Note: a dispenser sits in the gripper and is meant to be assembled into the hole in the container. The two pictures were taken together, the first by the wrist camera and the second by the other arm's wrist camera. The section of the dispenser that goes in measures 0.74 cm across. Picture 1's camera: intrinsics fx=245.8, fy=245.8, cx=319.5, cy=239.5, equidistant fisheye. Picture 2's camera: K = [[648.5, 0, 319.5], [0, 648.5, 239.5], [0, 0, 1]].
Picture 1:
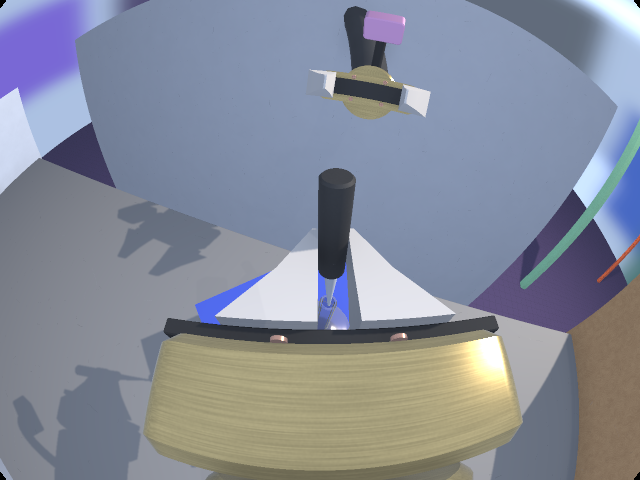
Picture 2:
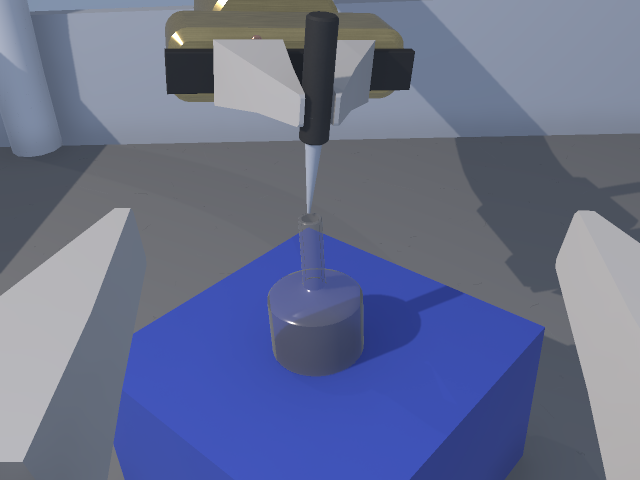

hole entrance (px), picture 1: (328, 302)
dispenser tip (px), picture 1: (328, 305)
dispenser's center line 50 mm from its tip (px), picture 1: (332, 248)
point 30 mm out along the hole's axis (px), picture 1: (337, 275)
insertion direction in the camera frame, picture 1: [-0.12, 0.66, 0.74]
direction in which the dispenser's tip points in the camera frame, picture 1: [-0.01, 0.69, 0.72]
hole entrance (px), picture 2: (310, 218)
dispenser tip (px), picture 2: (308, 212)
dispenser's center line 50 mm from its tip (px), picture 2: (316, 106)
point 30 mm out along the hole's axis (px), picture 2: (306, 156)
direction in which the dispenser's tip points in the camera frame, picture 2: [-0.07, 0.84, 0.54]
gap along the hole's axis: 1.4 mm
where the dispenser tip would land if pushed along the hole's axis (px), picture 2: (308, 215)
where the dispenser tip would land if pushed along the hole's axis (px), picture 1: (328, 306)

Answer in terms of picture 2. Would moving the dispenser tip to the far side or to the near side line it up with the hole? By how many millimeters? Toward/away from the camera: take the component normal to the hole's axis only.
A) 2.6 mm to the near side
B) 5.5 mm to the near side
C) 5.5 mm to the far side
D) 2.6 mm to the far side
A

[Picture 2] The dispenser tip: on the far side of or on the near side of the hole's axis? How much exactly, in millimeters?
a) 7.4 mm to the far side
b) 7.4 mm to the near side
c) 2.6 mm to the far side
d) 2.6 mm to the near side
c

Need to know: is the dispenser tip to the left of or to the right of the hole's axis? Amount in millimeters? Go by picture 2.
left, 0.4 mm

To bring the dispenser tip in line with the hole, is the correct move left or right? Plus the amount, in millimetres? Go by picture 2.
right, 0.4 mm

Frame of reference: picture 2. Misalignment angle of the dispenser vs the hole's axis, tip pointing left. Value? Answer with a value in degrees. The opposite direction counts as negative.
7
